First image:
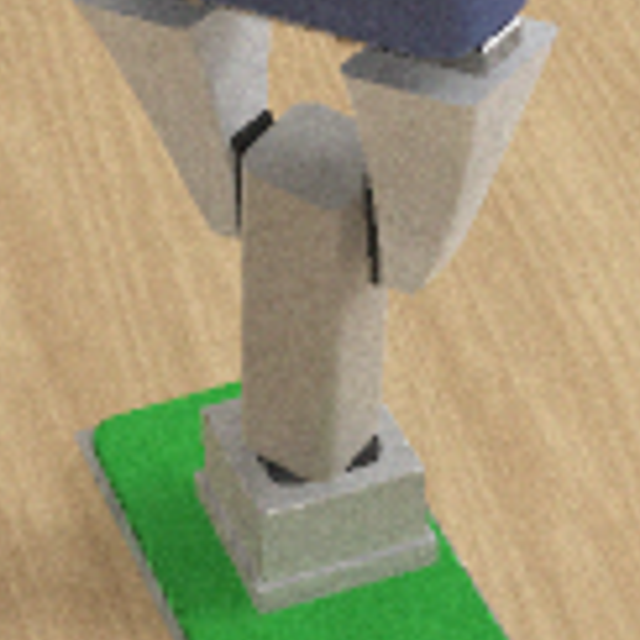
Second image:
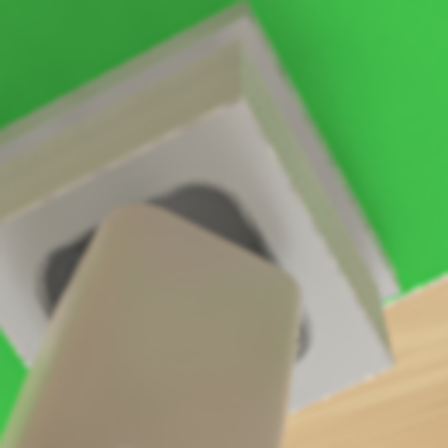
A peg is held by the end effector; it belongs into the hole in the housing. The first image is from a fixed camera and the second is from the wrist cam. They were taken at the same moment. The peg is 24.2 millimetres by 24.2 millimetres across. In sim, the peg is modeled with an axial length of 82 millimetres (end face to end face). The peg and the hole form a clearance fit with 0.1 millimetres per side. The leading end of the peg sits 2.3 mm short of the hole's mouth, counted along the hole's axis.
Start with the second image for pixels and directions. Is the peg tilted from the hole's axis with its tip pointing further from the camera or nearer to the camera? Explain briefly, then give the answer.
Tip at (172, 319)
20 mm back along its center line: (143, 423)
If it were straight, that would be at (167, 413)
The difference has a component of 13.0 px further from the camera
At about 8.46 px/mm, that's 13.0 / 8.46 = 1.5 mm
Its tail end leans asin(1.5 / 20) = 4° that way, so its tip points nearer to the camera
Answer: nearer
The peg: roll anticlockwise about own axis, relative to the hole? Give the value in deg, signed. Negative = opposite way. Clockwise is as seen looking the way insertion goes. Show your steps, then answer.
Across its tip, its midline runs from (76, 271) to (268, 365)
Matched to the hole, that would run from (118, 233) to (224, 400)
So it's rolled about 35° anticlockwise
Answer: 35
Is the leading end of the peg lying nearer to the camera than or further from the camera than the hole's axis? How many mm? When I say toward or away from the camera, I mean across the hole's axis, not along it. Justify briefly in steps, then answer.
The second image: tip at (172, 319), hole at (173, 309)
The first image: tip at (310, 429), hole at (311, 437)
Let g be the gap along the axis, d the offset away from the second image's camera, and s the offset to the right in the second image
s ≈ -0.1 mm
In the second image it looks 1.1 mm out along the axis: 0.47 g + 0.88 d = 1.1
In the first image it looks 1.6 mm out along the axis: 0.74 g - 0.15 d + 0.66 s = 1.6
Solving: g = 2.3 mm, d = 0.0 mm
Answer: 0.0 mm
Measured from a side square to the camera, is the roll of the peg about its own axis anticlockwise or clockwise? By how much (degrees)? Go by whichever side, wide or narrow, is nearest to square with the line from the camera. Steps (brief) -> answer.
Across its tip, its midline runs from (76, 271) to (268, 365)
Square to the camera, that would run from (69, 289) to (276, 348)
So it's rolled about 12° clockwise
Answer: 12° clockwise
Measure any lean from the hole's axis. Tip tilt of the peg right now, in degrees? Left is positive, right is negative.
-7°
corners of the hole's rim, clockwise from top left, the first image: (238, 417), (342, 387), (385, 457), (278, 487)
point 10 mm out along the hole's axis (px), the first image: (309, 402)
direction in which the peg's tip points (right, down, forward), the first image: [0.04, 0.65, 0.76]
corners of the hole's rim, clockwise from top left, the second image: (26, 270), (217, 174), (318, 347), (134, 432)
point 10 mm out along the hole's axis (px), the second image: (171, 352)
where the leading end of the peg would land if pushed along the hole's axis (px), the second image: (173, 309)
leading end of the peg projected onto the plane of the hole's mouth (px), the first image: (311, 437)
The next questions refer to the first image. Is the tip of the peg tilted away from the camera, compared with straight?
Yes
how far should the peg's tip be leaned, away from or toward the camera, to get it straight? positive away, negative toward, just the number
-8°
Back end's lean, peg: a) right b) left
a
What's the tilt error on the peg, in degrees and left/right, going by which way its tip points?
3° left
